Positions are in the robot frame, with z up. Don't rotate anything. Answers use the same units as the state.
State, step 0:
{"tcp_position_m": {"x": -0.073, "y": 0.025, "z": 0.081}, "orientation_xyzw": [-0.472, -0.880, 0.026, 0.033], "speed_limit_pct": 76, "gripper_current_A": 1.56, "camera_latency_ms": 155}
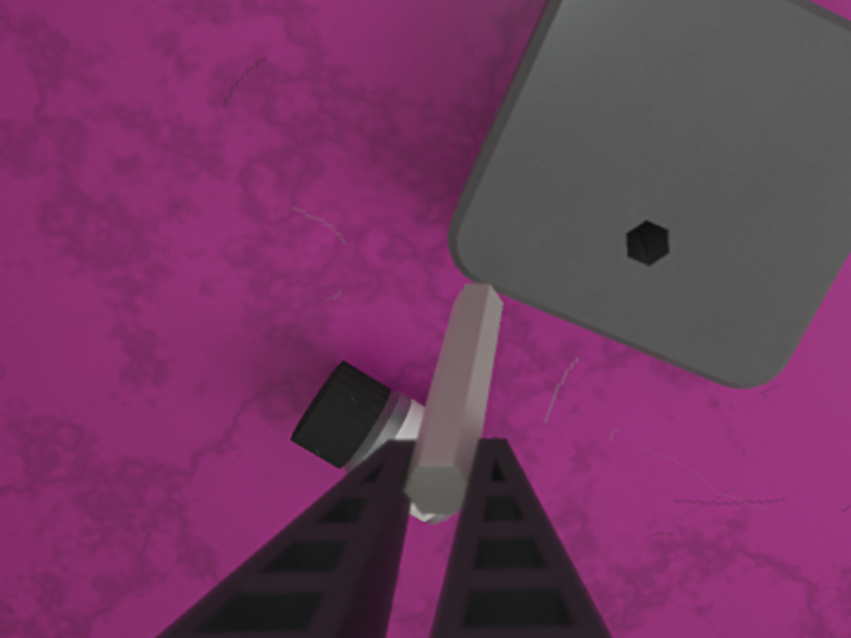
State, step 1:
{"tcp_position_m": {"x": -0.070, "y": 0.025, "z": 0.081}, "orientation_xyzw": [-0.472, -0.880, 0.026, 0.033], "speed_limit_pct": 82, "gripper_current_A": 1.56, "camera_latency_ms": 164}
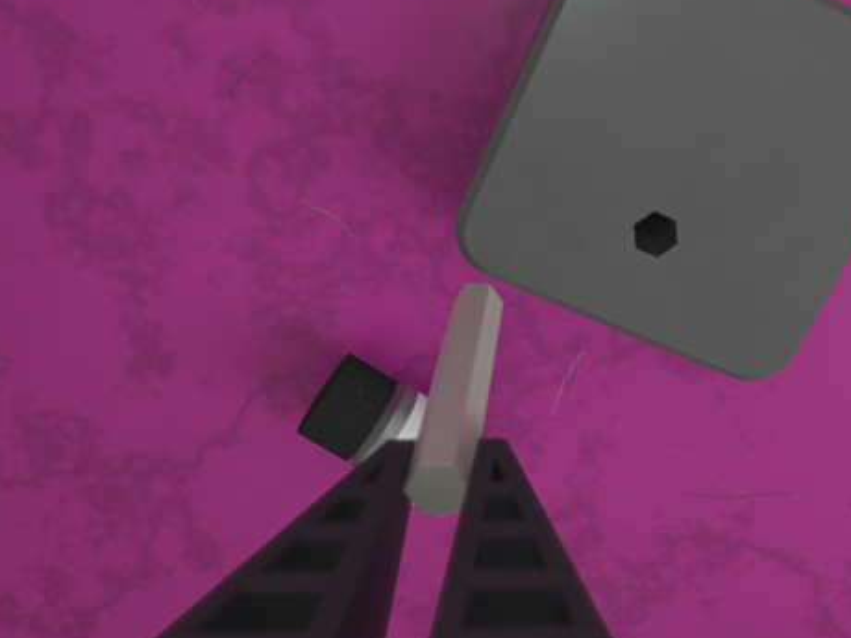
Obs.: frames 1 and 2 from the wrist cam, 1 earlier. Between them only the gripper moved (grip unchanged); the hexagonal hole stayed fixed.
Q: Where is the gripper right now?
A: {"x": -0.070, "y": 0.025, "z": 0.081}

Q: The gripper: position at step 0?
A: {"x": -0.073, "y": 0.025, "z": 0.081}

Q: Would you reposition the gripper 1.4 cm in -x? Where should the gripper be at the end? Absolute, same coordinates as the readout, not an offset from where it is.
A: {"x": -0.084, "y": 0.025, "z": 0.081}
